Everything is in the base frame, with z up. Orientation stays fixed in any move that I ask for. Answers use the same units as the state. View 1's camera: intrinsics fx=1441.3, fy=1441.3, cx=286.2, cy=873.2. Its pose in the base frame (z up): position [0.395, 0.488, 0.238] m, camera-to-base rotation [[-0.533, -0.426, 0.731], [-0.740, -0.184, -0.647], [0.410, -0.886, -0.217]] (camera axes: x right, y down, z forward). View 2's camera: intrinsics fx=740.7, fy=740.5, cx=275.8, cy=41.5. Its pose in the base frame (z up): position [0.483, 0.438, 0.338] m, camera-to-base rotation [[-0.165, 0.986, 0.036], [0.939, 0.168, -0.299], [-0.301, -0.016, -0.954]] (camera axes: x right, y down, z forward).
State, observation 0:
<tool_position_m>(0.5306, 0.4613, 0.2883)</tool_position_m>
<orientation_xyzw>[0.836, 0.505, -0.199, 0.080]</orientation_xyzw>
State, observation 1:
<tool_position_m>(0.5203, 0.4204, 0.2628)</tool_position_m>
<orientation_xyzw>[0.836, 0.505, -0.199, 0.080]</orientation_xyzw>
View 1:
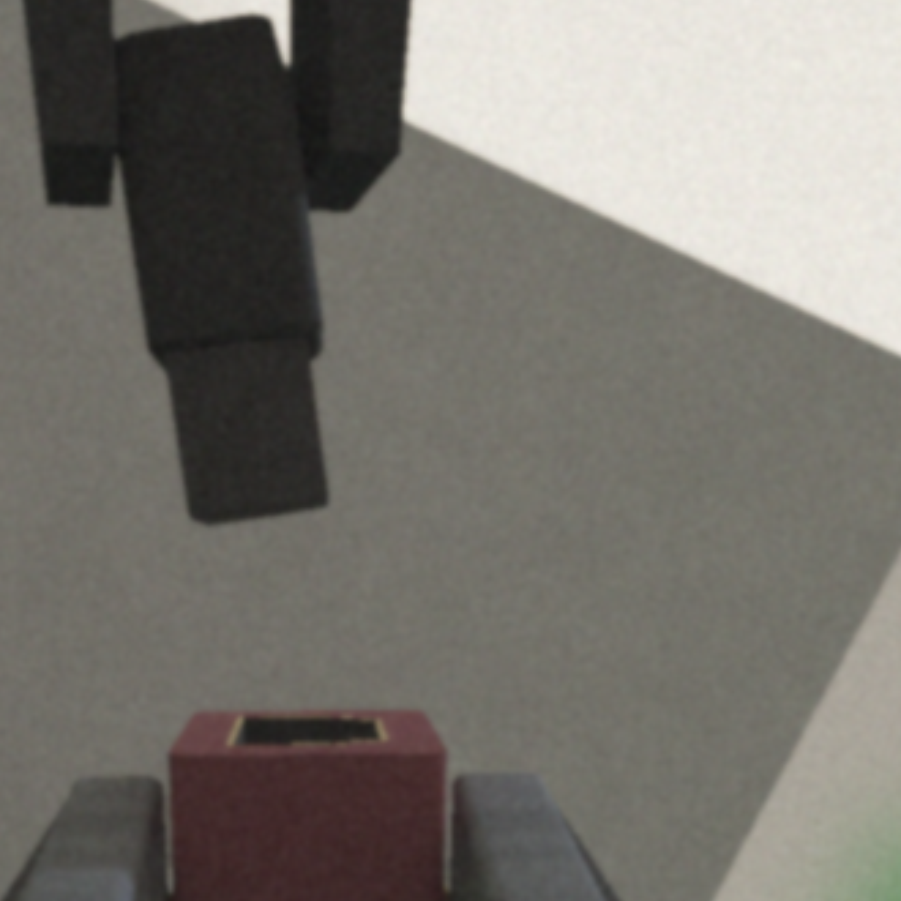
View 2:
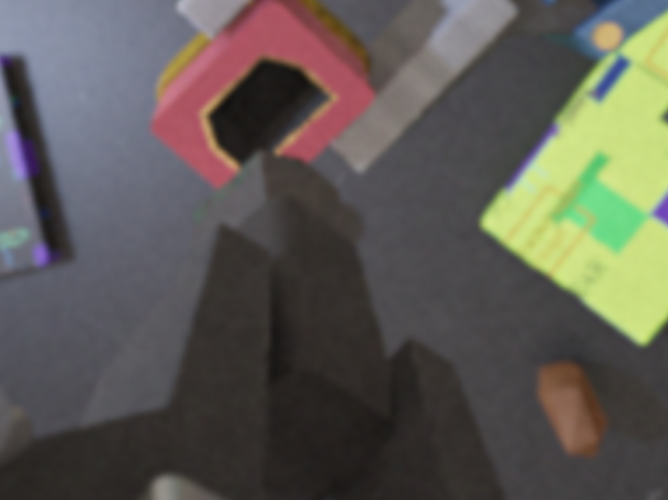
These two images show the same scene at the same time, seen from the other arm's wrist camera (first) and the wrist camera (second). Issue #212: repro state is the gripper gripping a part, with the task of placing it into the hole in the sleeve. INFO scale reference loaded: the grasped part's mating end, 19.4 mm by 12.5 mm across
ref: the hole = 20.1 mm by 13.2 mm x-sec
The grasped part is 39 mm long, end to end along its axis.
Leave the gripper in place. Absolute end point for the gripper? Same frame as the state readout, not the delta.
(0.5203, 0.4204, 0.2628)
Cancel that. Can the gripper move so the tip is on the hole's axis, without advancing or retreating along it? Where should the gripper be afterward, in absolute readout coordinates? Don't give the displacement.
(0.5145, 0.4201, 0.2645)
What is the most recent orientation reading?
[0.836, 0.505, -0.199, 0.080]
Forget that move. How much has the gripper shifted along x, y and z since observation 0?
(-0.0103, -0.0409, -0.0255)
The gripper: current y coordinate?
0.4204 m
